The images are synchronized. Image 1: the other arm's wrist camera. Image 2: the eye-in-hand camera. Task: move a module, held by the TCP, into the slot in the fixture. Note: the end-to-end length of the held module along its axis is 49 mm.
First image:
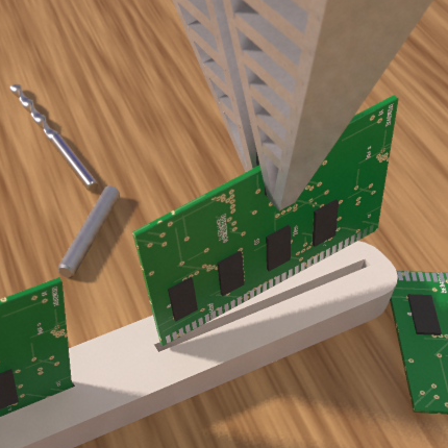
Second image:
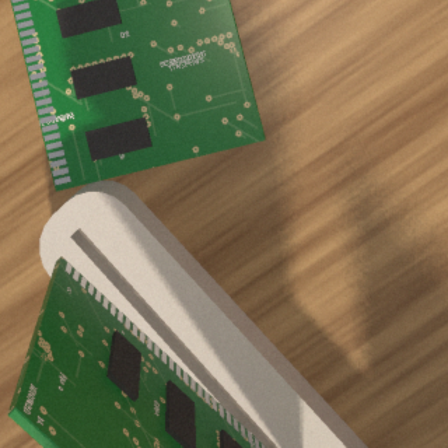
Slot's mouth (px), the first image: (265, 303)
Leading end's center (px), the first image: (270, 285)
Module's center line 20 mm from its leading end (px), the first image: (269, 241)
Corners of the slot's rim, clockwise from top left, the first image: (154, 344), (364, 259), (370, 265), (159, 351)
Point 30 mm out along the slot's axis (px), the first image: (282, 229)
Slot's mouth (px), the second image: (187, 357)
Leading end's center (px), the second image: (182, 373)
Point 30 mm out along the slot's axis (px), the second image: (167, 430)
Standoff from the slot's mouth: 7.7 mm
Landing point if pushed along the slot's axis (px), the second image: (186, 357)
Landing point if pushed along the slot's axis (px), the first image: (266, 303)

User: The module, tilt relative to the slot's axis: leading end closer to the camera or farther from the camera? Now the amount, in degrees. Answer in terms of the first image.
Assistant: 7° farther

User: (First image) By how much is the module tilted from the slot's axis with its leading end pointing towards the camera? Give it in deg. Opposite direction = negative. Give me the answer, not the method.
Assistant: -7

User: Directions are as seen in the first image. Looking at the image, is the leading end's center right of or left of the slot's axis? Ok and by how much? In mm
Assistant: 0.0 mm

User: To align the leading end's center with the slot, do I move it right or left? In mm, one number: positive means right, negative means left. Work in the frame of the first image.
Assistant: 0.0

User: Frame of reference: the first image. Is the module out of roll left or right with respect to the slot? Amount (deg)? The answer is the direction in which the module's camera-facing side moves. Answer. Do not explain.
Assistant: 1° right

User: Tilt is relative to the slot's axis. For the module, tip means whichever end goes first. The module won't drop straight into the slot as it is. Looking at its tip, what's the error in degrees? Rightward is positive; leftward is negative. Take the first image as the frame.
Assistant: +8°

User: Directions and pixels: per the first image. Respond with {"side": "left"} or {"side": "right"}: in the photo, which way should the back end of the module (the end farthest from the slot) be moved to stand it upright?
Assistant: {"side": "right"}
